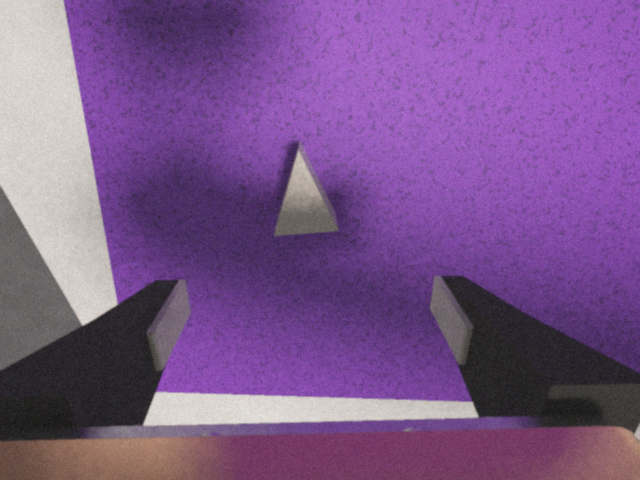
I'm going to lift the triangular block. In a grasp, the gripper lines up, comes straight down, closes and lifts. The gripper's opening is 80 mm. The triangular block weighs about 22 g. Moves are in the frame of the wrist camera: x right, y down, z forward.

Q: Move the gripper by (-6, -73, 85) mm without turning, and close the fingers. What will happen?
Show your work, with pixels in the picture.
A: Open fingertips: (232, 141) and (376, 140)
Their height above the table: 8 mm
Way in: clear.
The fingers overlap it by 22 mm from their tips.
Width at the pads: 3 mm
Once gripped, the pads press on it about 20° from head-on.
Weight: about 22 g
Center of mass: (304, 198), 27 mm horizontally from the middle of where it's gripped
The pads can hold that.
Answer: It's held firmly, and lifts cleanly.

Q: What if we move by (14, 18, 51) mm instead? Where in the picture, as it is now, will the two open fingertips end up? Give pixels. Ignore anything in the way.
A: (258, 319) and (429, 316)

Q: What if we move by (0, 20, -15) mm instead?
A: (170, 372) and (446, 367)

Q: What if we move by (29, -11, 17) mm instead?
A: (283, 260) and (495, 257)

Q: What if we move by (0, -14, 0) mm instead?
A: (188, 251) and (431, 248)

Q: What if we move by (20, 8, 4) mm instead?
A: (253, 319) and (487, 315)

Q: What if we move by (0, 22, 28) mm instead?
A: (213, 338) and (410, 335)

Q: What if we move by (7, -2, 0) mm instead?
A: (210, 290) and (453, 286)

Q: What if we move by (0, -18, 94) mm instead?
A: (245, 240) and (383, 239)
